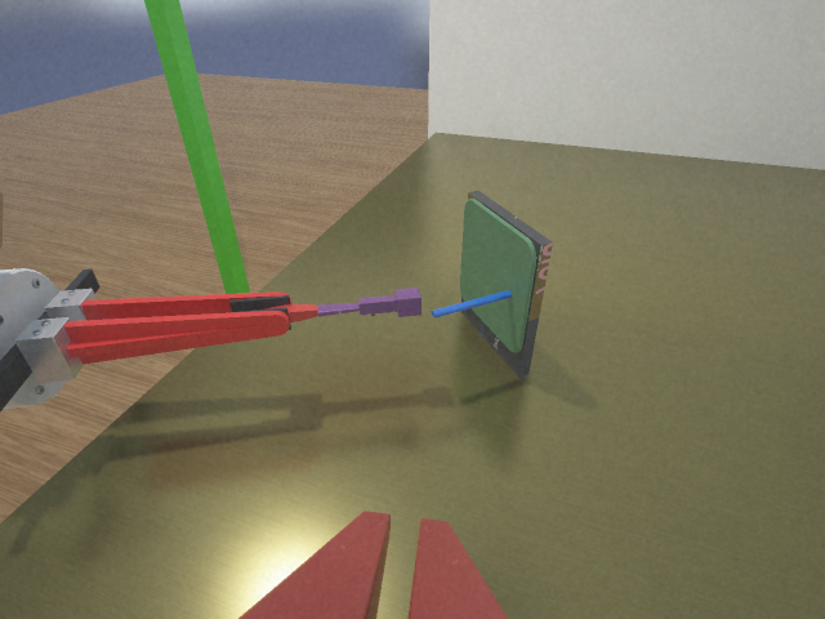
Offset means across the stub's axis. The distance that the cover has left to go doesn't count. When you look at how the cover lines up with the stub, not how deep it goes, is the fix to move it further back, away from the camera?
No
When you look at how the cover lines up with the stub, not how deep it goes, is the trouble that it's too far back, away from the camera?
Yes
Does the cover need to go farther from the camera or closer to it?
Closer to the camera, by 4 mm.
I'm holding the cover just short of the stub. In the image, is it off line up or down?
up
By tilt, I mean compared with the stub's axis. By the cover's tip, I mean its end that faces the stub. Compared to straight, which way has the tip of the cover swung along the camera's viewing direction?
Toward the camera
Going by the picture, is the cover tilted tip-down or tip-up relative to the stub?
tip-down
